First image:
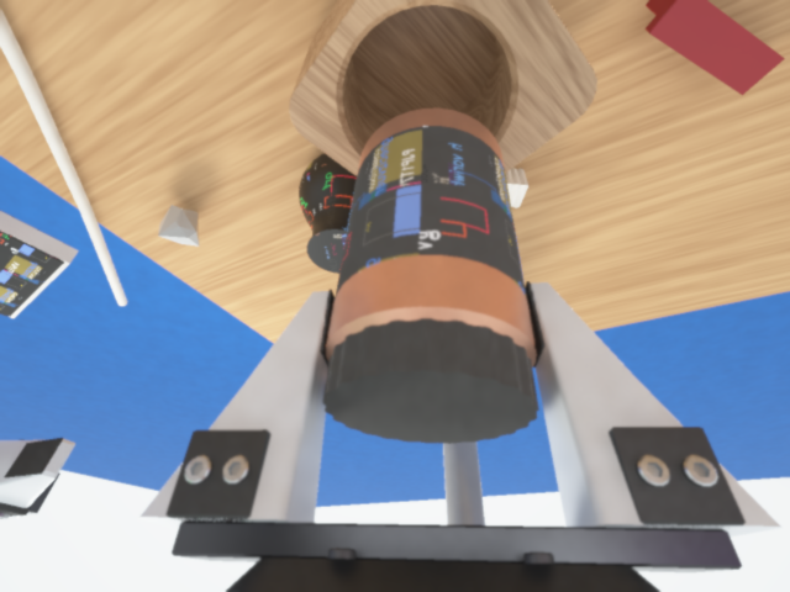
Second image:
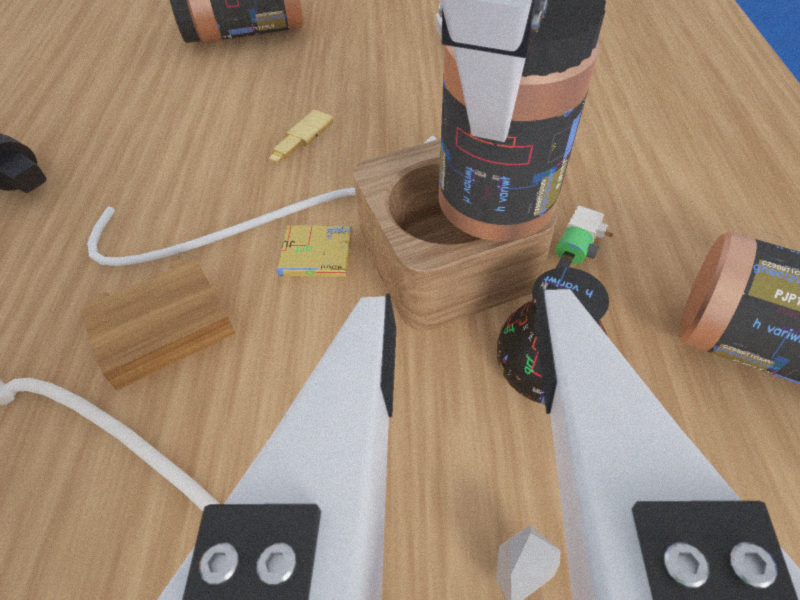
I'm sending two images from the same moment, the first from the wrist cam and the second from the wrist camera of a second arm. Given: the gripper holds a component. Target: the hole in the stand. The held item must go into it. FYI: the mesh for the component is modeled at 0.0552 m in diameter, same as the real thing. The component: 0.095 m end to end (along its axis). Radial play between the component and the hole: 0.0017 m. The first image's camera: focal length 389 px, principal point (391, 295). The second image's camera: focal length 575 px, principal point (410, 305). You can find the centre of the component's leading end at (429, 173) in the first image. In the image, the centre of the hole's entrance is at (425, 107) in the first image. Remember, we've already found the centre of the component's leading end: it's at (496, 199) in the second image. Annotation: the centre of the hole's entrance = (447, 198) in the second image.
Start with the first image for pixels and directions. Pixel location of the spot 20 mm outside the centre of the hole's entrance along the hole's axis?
(427, 139)

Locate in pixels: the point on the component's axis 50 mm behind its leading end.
(429, 274)

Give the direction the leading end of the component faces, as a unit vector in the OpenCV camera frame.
[0.06, -0.81, 0.58]

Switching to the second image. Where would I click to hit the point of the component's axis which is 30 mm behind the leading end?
(504, 149)

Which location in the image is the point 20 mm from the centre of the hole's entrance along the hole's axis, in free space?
(449, 165)

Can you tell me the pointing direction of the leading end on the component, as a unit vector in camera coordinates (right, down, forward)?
[0.01, 0.57, 0.82]

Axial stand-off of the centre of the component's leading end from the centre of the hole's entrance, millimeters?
5 mm

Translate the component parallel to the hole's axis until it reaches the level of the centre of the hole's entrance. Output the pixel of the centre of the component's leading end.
(495, 207)

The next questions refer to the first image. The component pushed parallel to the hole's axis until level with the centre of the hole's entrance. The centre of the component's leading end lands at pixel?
(429, 166)

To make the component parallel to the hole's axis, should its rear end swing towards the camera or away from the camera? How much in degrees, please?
Towards, 1°

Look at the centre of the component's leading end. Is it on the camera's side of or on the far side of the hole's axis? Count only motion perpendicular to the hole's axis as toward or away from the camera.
Far side

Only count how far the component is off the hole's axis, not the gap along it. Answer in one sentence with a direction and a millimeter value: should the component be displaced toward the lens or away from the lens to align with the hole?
It should be displaced 24 mm toward the lens.

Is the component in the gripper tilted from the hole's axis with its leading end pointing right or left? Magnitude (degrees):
Right, 2°

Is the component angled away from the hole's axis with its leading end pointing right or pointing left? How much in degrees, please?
Right, 2°

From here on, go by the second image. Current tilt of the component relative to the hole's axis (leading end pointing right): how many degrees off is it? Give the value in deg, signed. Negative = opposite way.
-1

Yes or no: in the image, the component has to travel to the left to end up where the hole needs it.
Yes

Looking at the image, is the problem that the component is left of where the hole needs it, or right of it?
It's right of it.

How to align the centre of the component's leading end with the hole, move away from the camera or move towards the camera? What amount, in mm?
Away, 5 mm

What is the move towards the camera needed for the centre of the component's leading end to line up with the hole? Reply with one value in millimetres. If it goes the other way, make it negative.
-5
